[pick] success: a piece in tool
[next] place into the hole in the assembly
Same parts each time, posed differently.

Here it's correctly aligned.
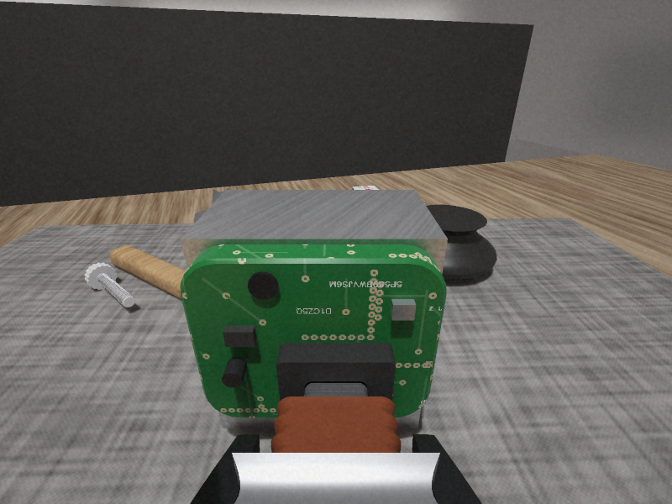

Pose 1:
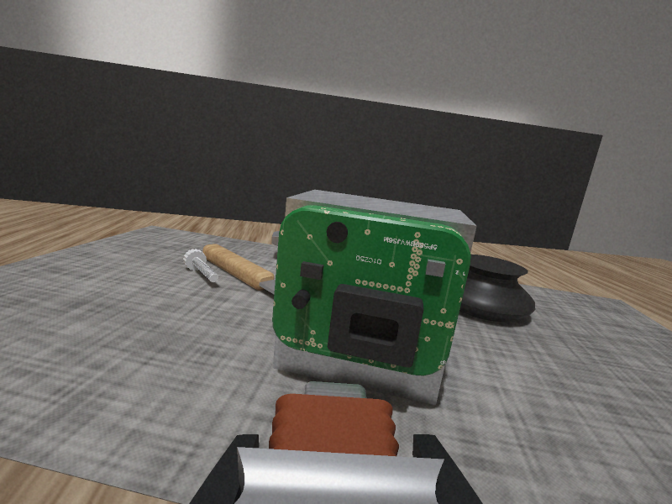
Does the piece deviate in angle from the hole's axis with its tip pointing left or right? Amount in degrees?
13.6 degrees left
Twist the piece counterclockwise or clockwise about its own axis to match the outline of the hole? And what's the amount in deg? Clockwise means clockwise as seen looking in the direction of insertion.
0.3 degrees clockwise
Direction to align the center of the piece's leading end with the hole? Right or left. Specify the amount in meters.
0.006 m right
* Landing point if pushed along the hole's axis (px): (351,339)
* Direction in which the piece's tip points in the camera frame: [0.00, -0.46, 0.89]

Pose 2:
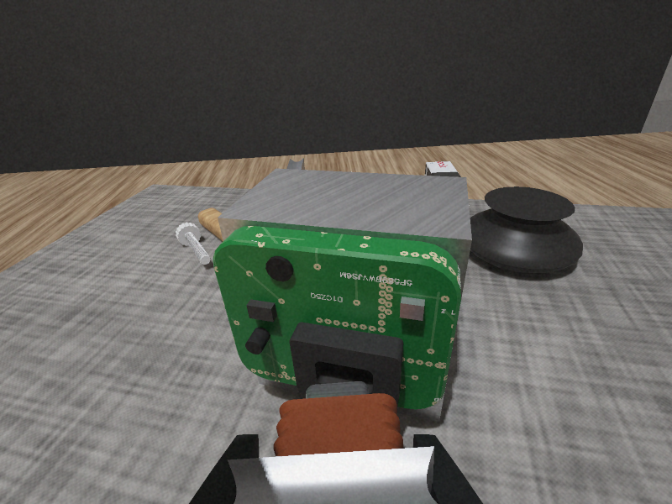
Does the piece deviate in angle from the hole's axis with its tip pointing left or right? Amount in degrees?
13.9 degrees left
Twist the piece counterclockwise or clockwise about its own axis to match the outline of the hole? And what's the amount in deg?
3.8 degrees clockwise
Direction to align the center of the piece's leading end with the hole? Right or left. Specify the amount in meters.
0.000 m
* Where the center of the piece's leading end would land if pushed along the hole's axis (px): (343,377)
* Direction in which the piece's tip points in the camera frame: [0.00, -0.46, 0.89]

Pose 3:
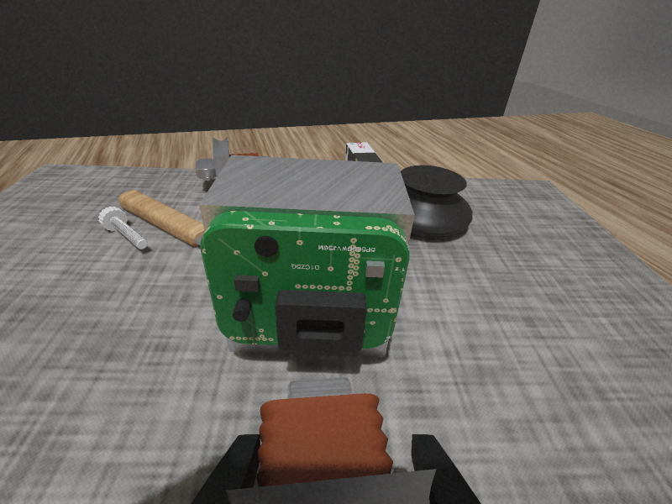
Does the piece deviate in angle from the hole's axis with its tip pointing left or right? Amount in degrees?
7.2 degrees left
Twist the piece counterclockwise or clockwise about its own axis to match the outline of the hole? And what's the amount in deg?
1.2 degrees counterclockwise
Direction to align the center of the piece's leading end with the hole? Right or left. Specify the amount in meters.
0.000 m
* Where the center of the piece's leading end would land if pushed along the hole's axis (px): (322,306)
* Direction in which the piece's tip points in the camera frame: [-0.12, -0.62, 0.78]

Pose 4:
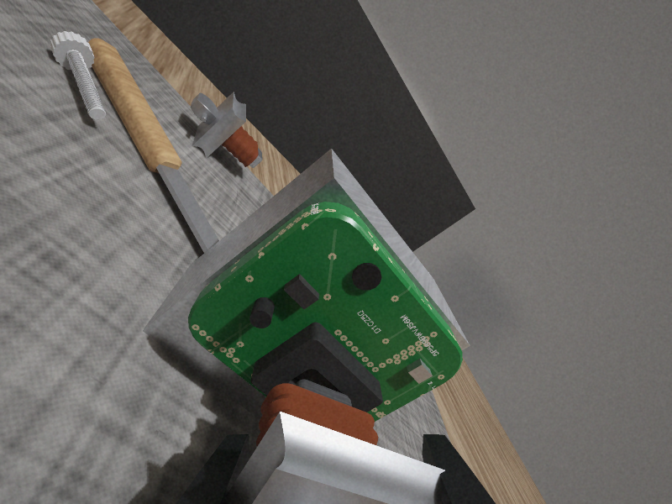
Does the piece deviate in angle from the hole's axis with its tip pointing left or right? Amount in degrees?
3.5 degrees left
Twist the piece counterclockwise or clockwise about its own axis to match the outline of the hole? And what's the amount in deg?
21.5 degrees clockwise
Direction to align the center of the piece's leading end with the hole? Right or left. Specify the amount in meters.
0.000 m
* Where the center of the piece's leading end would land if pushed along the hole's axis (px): (318,392)
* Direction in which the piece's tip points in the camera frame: [-0.09, -0.36, 0.93]

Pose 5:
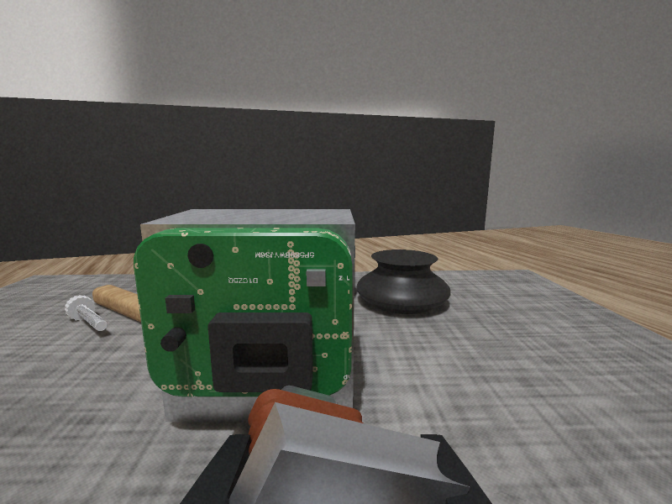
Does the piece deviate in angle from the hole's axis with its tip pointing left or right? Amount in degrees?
14.0 degrees left
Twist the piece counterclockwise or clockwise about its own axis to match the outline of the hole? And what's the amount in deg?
25.5 degrees counterclockwise
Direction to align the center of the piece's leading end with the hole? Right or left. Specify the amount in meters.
0.015 m left
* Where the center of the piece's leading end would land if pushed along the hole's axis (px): (308,375)
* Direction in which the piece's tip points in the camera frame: [-0.24, -0.25, 0.94]
